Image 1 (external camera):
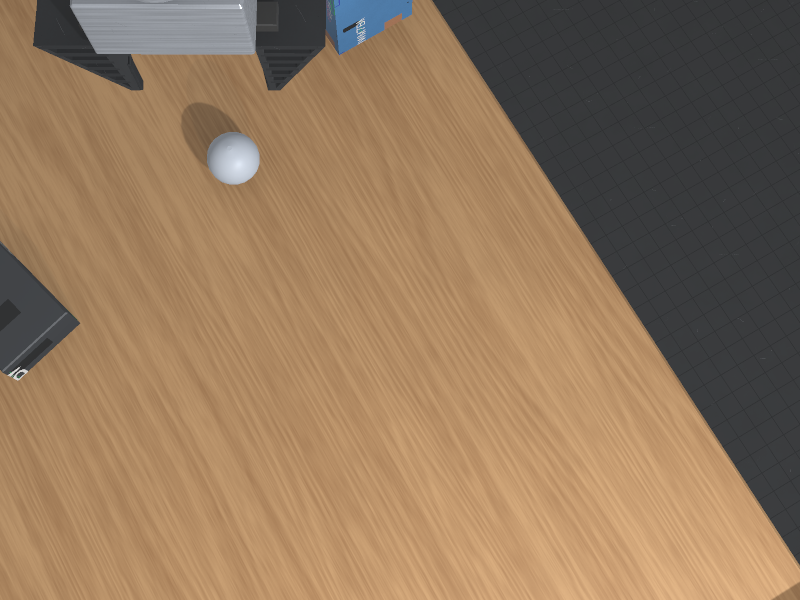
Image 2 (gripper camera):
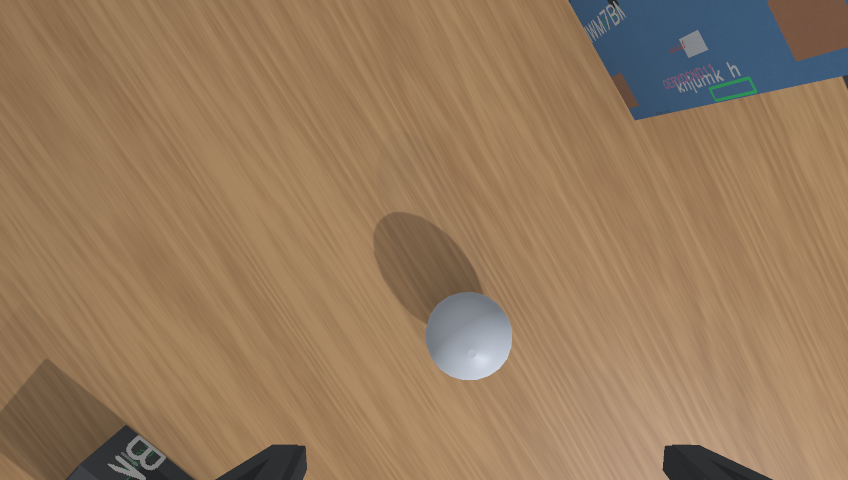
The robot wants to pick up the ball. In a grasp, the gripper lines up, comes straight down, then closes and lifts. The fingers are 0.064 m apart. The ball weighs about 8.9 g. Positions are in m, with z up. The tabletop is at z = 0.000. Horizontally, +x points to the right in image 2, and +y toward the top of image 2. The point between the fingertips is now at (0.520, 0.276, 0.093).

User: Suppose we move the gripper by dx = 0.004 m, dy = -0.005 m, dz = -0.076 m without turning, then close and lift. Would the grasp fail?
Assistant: No

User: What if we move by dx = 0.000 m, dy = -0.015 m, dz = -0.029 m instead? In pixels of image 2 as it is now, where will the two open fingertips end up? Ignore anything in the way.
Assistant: (341, 437) and (598, 437)

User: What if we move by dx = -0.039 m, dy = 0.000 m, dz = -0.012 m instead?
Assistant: (139, 417) and (442, 416)

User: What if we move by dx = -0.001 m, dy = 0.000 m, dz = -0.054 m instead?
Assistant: (354, 340) and (567, 339)

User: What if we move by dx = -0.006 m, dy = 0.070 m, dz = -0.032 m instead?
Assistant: (308, 83) and (593, 78)

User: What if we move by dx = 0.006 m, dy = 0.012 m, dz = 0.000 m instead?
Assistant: (338, 395) and (705, 394)
